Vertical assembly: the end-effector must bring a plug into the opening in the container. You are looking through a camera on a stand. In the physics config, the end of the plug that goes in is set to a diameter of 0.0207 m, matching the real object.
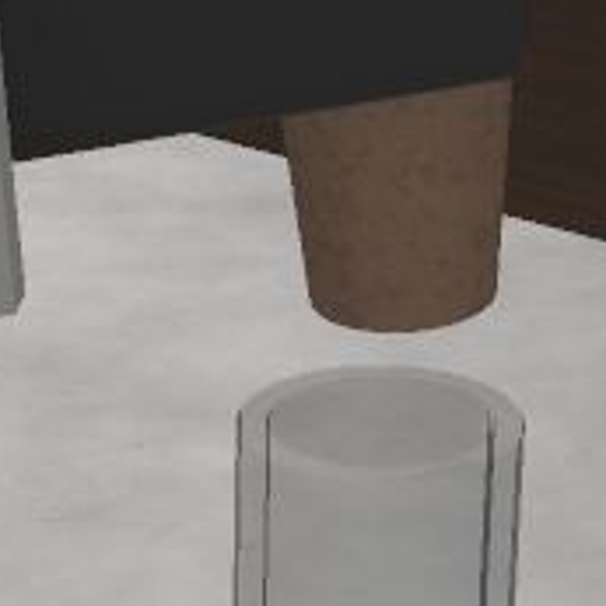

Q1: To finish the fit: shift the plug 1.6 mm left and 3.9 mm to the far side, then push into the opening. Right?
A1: No. Tilt the plug's tail end 4 deg right and 4 deg to the far side, pivoting on its tip. Then make that move, and guide it straight in.
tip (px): (403, 293)
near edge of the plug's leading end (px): (403, 332)
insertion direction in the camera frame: [-0.08, 0.96, 0.28]
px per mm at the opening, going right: 10.7
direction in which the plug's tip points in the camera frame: [-0.02, 0.94, 0.35]
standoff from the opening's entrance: 14.4 mm
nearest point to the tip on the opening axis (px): (387, 277)
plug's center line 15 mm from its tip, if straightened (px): (409, 136)
